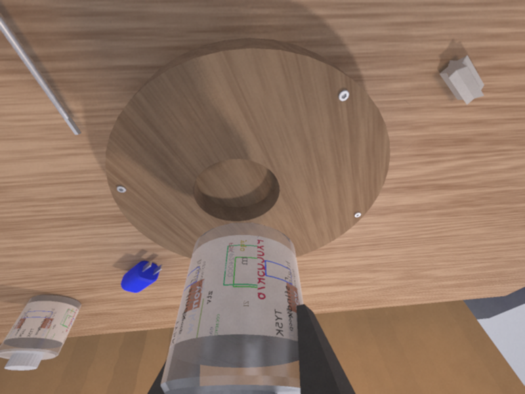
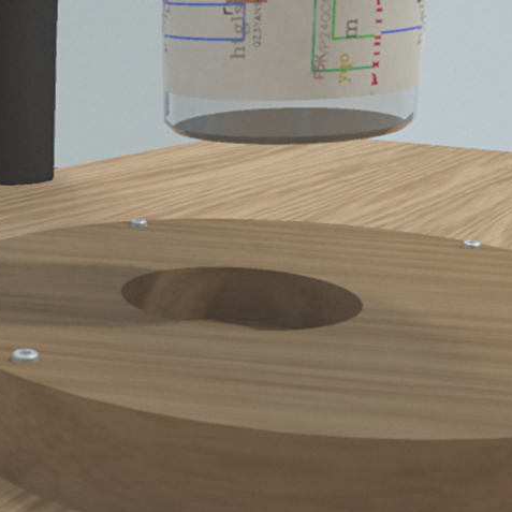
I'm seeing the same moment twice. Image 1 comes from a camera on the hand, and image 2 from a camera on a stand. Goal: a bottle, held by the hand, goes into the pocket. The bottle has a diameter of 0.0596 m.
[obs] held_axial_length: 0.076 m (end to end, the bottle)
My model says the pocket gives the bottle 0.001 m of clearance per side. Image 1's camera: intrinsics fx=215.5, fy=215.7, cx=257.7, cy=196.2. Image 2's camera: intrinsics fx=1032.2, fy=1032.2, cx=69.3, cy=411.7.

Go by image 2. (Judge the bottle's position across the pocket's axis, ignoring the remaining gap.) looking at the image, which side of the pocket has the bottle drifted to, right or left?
right
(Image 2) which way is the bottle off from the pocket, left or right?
right
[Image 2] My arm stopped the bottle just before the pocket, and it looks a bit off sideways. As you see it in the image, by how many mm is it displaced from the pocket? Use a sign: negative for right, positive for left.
-8 mm
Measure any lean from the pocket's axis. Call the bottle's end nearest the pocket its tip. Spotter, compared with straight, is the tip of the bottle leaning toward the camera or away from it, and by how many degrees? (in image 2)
Away from the camera, 3°
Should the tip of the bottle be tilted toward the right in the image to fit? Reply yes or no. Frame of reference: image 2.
no
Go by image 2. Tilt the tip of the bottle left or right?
Left
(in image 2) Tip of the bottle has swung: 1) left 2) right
2
